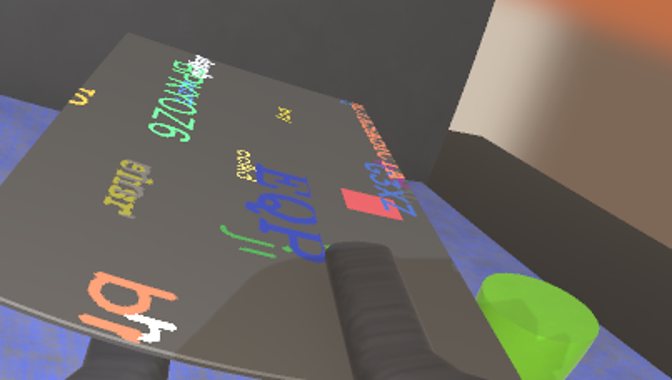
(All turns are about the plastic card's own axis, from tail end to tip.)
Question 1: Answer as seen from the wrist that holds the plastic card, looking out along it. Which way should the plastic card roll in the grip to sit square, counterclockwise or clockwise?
counterclockwise
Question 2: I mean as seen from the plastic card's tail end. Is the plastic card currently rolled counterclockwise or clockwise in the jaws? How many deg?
clockwise, 20 degrees
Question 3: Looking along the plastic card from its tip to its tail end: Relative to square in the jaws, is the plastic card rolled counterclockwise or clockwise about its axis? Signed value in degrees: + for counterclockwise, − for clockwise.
20
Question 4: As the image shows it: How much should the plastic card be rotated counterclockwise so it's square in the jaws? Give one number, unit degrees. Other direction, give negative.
20
